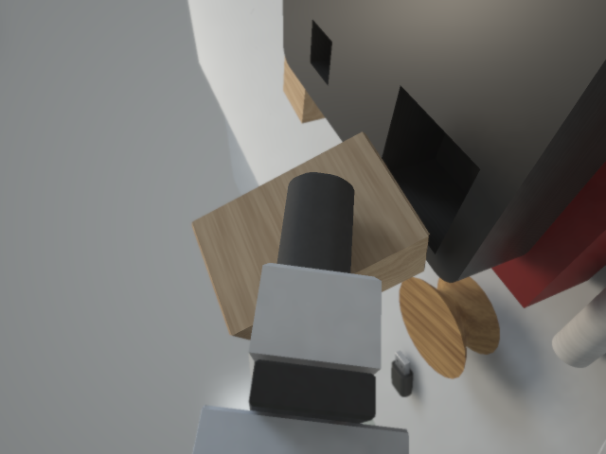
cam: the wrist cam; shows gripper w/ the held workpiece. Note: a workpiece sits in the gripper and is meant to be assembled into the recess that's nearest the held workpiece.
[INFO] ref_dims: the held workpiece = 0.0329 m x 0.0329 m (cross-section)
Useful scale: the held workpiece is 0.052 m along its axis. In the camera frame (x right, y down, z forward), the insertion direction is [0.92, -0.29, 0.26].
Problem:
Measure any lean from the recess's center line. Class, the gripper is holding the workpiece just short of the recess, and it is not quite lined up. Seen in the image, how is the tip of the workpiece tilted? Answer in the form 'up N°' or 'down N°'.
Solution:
up 10°
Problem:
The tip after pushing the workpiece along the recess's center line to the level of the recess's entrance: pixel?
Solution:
[426, 196]
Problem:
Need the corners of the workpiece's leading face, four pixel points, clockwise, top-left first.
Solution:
[366, 133], [429, 233], [424, 267], [375, 186]
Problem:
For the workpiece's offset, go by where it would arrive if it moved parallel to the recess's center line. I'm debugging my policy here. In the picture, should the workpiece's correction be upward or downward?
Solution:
Upward
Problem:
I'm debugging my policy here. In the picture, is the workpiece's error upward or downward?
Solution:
Downward
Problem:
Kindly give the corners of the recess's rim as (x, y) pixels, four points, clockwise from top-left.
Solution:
[400, 84], [480, 169], [435, 254], [377, 175]
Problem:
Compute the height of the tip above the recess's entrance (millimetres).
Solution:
9.7
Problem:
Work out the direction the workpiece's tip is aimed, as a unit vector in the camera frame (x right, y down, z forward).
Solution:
[0.89, -0.46, -0.06]
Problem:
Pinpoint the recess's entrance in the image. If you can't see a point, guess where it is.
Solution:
[418, 172]
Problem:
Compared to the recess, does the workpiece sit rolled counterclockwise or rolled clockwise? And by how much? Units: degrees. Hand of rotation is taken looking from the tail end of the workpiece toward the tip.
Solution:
9 degrees clockwise
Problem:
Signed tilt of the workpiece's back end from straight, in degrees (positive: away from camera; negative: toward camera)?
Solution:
+19°
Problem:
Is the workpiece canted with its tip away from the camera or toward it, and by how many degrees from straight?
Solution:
Tip toward the camera, 19°
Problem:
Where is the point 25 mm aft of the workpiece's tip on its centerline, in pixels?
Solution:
[318, 246]
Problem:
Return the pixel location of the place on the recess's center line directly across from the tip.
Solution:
[389, 181]
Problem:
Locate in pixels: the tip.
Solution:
[397, 205]
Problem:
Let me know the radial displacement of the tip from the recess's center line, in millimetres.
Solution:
7.1
